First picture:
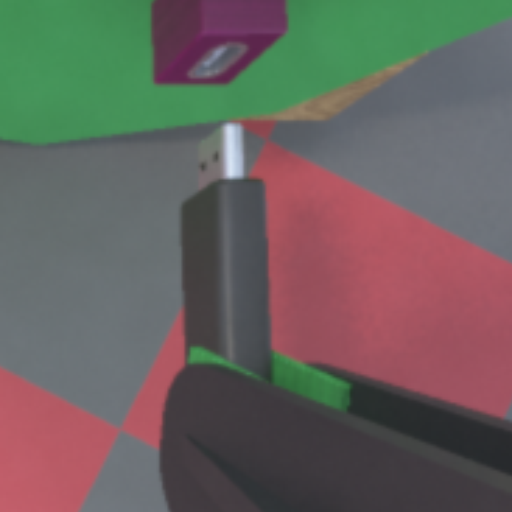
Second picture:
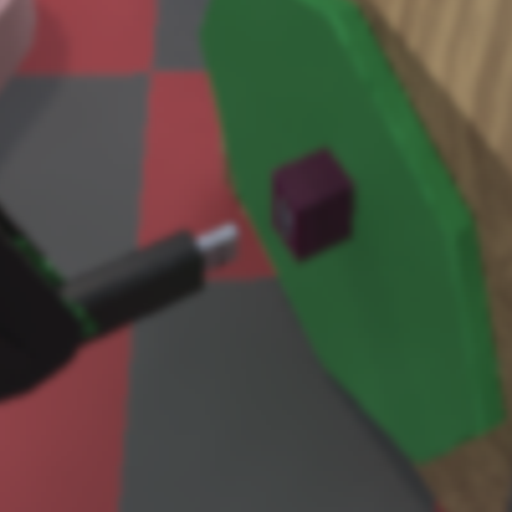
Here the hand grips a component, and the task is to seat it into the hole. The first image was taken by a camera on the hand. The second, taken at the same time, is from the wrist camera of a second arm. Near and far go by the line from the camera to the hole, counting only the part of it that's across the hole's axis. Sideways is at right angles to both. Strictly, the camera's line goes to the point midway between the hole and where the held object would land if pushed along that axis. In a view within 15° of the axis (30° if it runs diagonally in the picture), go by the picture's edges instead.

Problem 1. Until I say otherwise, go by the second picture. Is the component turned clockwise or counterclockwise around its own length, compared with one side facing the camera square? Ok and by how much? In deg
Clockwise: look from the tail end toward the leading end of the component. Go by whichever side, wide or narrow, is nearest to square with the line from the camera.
Unclear from this view: probably between 2 degrees counterclockwise and 49 degrees counterclockwise. A closer look or another angle would help.
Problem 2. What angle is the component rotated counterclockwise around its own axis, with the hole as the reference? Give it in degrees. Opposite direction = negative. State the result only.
0
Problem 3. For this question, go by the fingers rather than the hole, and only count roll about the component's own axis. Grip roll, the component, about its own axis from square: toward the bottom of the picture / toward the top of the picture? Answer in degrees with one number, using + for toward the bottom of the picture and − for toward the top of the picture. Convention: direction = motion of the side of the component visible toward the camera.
0
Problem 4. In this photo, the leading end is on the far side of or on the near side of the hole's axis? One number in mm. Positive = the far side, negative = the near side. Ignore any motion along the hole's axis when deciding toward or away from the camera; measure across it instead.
0.0
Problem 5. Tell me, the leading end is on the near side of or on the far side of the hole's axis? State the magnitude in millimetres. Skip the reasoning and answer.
0.0 mm
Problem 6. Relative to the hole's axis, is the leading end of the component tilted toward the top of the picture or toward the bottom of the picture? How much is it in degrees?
0 degrees
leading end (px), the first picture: [219, 134]
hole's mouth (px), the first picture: [216, 61]
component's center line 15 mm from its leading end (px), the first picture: [223, 259]
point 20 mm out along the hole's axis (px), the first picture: [222, 226]
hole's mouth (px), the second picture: [284, 218]
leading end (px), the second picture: [235, 240]
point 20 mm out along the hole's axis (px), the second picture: [172, 269]
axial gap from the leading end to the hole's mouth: 8.9 mm
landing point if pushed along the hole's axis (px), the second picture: [284, 218]
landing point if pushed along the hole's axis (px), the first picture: [216, 61]
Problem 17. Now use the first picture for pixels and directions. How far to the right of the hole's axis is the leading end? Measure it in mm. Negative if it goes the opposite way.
0.0
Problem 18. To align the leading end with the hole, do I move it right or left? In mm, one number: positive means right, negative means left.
0.0
